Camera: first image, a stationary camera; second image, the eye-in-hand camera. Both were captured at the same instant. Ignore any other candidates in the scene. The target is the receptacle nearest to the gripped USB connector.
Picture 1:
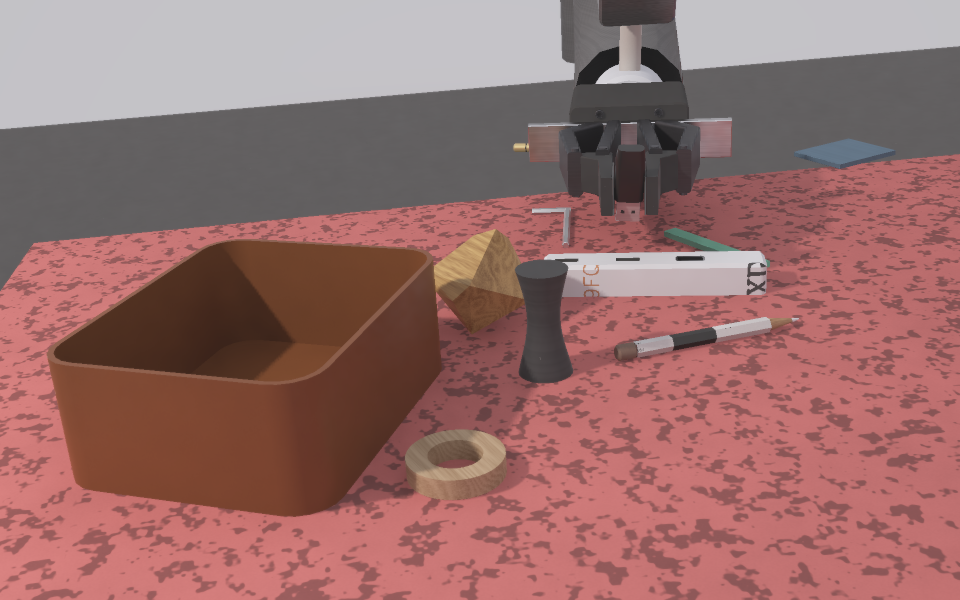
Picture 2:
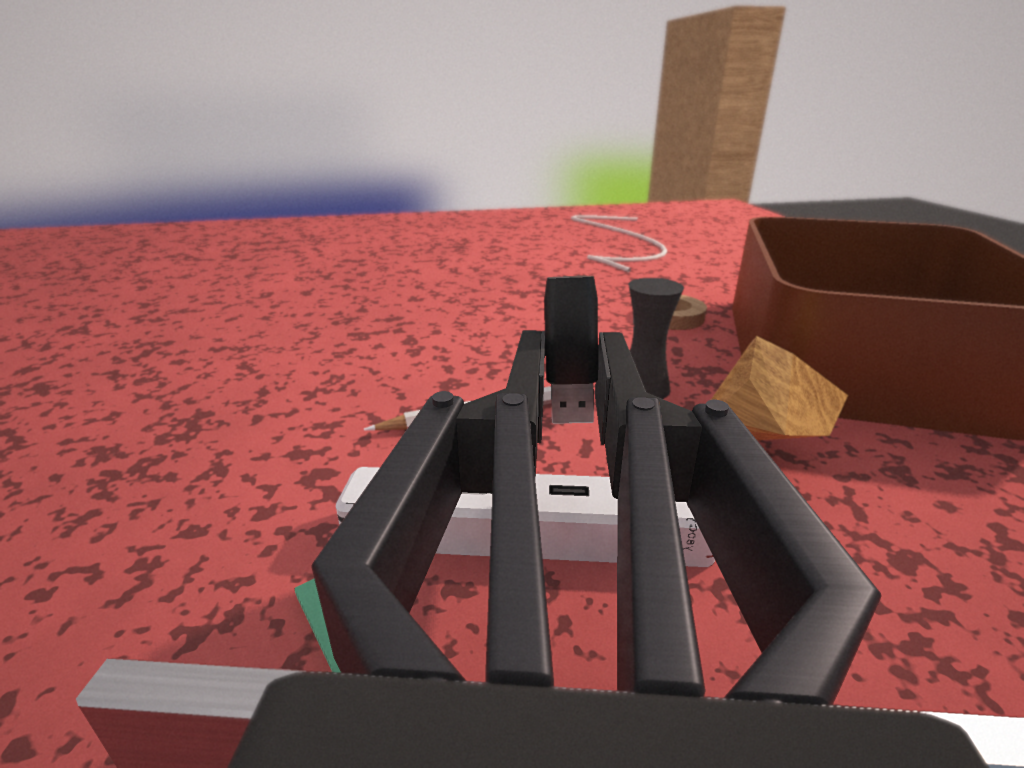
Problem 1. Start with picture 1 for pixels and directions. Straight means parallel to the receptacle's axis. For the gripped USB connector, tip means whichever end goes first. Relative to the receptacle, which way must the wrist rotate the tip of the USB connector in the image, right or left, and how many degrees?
Right, 3 degrees
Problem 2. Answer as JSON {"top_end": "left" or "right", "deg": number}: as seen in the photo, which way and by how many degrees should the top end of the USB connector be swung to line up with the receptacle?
{"top_end": "left", "deg": 3}
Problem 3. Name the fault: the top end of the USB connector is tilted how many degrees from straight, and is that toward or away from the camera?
14 degrees toward the camera
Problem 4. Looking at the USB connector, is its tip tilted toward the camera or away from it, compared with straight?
away
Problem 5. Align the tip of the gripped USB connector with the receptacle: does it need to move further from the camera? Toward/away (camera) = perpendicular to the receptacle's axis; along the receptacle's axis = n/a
yes
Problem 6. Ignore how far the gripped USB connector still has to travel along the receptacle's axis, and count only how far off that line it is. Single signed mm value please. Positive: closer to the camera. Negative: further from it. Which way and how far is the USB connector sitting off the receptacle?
3
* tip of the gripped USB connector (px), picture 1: (627, 219)
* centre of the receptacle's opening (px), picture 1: (628, 259)
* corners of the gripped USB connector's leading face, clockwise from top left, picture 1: (615, 216), (639, 217), (639, 221), (615, 221)
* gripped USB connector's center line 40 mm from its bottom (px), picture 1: (631, 150)
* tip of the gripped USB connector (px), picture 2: (572, 421)
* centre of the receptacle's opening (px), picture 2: (569, 490)
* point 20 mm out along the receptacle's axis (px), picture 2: (572, 435)
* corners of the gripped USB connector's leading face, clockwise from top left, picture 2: (551, 418), (593, 418), (594, 423), (551, 423)
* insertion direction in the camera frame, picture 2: [0.00, 0.88, 0.48]
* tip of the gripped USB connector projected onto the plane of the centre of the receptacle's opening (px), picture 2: (569, 484)
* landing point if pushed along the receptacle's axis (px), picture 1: (627, 261)
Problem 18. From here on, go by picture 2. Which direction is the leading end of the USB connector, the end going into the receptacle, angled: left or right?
right
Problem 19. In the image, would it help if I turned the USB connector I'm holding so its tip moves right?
No
